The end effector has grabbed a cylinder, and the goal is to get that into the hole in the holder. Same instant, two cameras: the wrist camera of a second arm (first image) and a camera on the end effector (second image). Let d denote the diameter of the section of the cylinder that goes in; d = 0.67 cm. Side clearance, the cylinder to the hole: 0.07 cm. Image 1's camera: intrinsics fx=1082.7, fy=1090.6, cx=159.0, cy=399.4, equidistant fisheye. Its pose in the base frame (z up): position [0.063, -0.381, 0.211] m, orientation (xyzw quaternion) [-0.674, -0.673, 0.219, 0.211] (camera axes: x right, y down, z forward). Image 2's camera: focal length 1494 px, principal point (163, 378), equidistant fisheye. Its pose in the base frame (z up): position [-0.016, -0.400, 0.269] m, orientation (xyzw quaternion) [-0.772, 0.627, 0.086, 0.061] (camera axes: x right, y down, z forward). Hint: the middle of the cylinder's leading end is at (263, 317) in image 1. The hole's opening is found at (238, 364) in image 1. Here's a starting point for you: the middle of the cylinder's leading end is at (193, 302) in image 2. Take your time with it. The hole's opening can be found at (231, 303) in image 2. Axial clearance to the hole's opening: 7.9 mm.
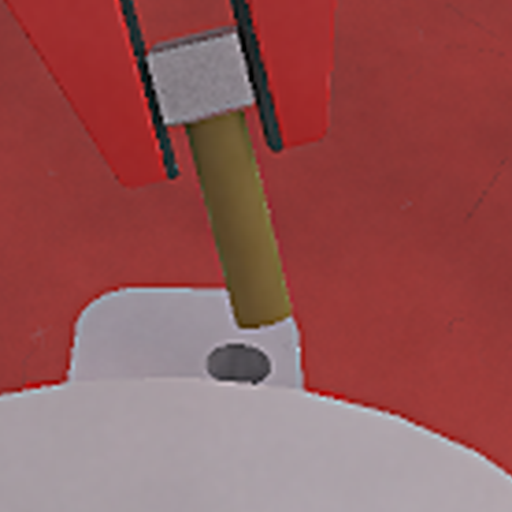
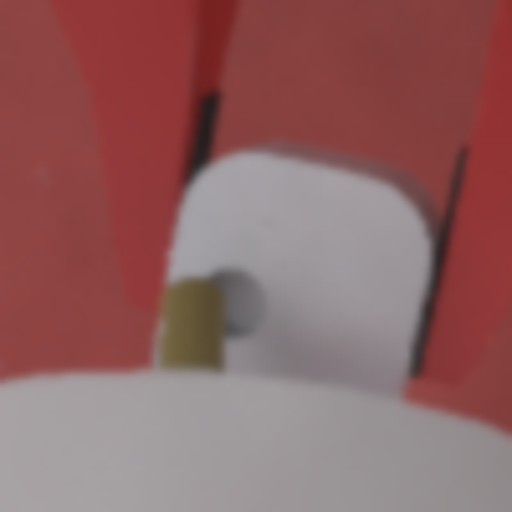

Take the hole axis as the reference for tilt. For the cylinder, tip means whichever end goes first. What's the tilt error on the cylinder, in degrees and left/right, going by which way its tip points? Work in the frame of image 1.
18° right
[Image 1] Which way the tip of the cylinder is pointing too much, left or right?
It points too much to the right.
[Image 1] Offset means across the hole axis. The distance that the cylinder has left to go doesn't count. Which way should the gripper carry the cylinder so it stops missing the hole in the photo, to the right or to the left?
It should carry it to the left.
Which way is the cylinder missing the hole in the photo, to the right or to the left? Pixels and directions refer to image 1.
It's missing it to the right.
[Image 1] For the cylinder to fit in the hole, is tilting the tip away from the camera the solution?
Yes
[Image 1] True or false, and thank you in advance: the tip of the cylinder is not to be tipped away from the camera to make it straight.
False
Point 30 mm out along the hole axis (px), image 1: (253, 140)
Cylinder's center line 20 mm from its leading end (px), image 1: (221, 148)
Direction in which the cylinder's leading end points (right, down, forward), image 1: [0.26, 0.90, 0.36]
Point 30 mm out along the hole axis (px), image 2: (156, 364)
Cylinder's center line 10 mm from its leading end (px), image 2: (192, 356)
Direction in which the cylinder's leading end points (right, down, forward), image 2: [0.04, -0.57, 0.82]
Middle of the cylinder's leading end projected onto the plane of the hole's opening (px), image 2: (212, 289)
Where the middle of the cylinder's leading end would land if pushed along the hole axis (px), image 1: (259, 370)
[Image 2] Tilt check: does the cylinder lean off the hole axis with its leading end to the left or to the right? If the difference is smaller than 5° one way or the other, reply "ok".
Left
